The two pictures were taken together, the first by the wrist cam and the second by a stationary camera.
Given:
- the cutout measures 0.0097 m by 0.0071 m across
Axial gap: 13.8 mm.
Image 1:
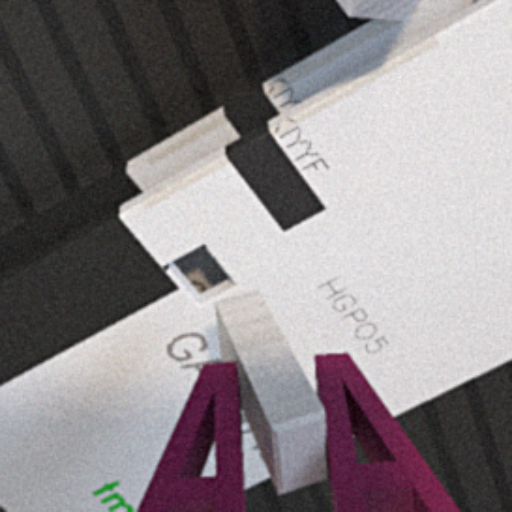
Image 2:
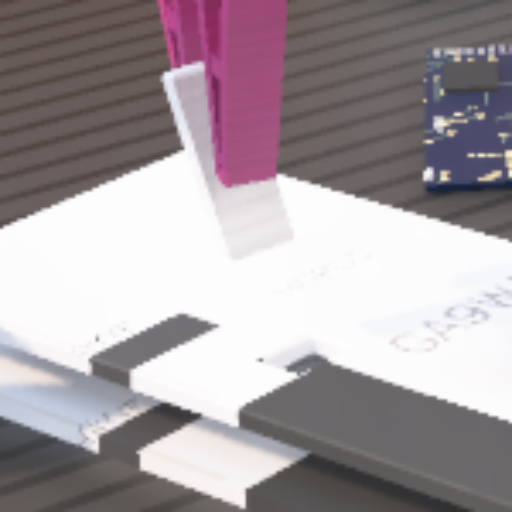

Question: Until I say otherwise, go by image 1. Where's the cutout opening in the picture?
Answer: (201, 277)
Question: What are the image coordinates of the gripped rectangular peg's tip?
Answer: (238, 321)
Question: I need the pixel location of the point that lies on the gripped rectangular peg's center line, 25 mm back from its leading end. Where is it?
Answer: (299, 448)
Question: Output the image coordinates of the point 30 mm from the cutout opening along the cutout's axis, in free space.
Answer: (200, 445)
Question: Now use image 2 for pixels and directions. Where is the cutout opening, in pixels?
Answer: (305, 353)
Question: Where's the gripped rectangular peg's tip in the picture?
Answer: (258, 249)
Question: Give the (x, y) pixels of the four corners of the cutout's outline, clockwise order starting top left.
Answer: (260, 360), (310, 334), (349, 346), (299, 373)
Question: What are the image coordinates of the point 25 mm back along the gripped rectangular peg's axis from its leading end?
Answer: (201, 72)
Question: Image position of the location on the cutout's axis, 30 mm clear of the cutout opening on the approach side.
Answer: (288, 146)
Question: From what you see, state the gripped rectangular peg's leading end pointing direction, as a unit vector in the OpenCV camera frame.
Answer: [0.26, 0.94, 0.22]
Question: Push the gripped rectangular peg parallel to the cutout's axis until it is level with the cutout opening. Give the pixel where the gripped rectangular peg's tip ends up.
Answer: (266, 342)
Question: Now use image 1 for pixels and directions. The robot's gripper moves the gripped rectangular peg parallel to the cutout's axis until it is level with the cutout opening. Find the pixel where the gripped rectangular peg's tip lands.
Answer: (235, 256)
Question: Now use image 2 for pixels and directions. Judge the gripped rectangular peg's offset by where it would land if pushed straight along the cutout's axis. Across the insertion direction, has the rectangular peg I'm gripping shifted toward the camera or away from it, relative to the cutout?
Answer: It has shifted away from the camera.
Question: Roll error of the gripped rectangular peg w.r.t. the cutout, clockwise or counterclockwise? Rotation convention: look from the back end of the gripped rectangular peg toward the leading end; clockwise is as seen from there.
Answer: Clockwise
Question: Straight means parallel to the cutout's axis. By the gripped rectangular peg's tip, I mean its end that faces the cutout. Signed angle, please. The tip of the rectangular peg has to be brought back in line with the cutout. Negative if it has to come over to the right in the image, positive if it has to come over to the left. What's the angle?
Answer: 13°
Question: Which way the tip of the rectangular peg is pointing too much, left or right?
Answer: It points too much to the right.
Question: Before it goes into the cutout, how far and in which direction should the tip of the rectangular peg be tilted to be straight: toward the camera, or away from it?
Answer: 12° away from the camera
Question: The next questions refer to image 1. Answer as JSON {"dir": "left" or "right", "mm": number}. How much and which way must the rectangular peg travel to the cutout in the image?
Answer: {"dir": "left", "mm": 5.5}
